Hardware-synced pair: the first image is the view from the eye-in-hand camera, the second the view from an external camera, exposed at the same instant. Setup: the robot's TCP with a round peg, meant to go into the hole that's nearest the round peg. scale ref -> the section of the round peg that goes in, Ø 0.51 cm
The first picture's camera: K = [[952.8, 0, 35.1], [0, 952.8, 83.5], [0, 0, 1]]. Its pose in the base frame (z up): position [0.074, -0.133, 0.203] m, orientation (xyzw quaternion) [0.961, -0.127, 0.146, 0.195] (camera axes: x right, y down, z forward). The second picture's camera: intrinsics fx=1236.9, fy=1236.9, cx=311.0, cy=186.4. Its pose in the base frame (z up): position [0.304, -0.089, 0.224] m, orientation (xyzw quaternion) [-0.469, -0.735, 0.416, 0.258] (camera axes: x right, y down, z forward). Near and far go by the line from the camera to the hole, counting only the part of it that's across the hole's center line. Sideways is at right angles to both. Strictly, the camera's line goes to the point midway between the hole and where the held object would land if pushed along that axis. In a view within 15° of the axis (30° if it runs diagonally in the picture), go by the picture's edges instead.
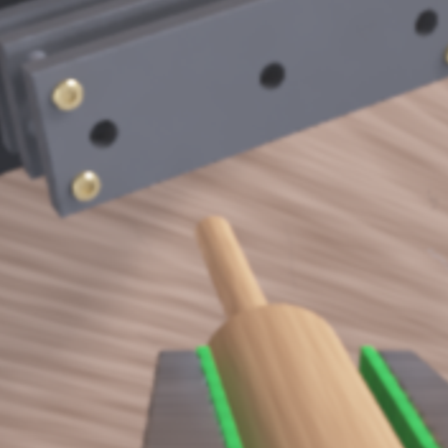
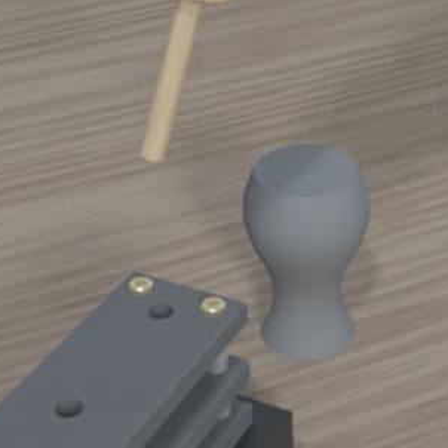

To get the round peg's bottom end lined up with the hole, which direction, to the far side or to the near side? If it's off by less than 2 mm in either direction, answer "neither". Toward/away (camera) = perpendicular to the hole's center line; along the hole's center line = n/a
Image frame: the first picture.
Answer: neither
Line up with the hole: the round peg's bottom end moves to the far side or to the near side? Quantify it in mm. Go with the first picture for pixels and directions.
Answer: Far side, 1 mm
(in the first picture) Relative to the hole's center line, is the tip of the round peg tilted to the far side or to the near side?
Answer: Far side
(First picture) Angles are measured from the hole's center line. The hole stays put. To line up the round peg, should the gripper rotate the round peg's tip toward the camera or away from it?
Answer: Rotate the tip 18° toward the camera.
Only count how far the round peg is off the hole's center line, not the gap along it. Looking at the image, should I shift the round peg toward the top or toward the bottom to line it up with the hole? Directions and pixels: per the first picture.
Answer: Shift it toward the bottom of the image.
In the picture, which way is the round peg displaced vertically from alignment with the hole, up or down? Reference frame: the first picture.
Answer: Up
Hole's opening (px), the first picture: (103, 134)
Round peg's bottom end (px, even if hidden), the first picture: (211, 230)
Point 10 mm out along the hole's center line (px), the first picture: (127, 157)
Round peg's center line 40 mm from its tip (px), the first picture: (280, 390)
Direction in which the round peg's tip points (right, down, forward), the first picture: [0.00, -0.26, 0.97]
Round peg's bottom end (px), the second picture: (151, 159)
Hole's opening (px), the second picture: (160, 311)
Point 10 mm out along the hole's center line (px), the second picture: (157, 274)
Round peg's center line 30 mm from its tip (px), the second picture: (186, 19)
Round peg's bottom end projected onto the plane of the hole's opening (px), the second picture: (165, 313)
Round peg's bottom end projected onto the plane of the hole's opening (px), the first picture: (104, 127)
